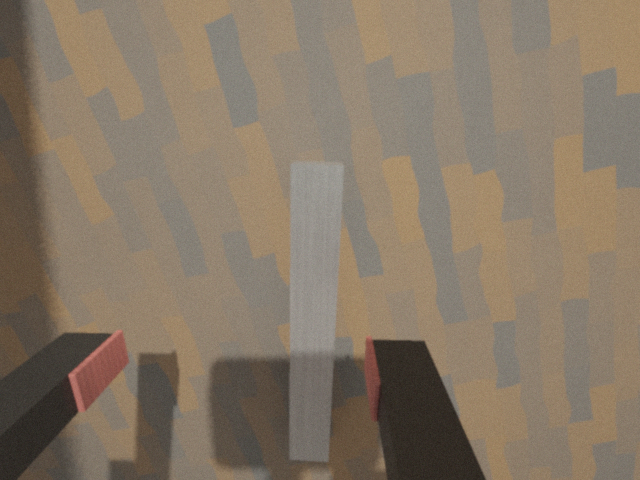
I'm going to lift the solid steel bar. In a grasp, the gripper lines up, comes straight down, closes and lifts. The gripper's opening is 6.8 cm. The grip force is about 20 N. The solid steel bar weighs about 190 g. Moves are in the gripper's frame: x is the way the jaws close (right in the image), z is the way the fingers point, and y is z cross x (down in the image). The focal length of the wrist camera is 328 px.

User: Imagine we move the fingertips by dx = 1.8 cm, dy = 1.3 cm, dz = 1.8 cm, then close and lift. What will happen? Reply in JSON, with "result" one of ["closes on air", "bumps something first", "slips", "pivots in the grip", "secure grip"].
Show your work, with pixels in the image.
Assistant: Open fingertips: (216, 346) and (412, 351)
Their height above the table: 1.8 cm
Way in: clear.
Between the pads: nothing. They close 0.5 cm short of it.
Answer: {"result": "closes on air"}

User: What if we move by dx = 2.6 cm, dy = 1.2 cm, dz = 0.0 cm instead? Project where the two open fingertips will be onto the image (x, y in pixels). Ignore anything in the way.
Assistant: (219, 382) and (453, 389)

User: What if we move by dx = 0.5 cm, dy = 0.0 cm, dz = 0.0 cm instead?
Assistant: (142, 346) and (381, 352)

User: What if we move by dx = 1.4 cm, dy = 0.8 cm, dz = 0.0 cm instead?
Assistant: (179, 370) and (413, 377)

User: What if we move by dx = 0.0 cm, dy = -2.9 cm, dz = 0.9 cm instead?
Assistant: (127, 241) and (366, 244)
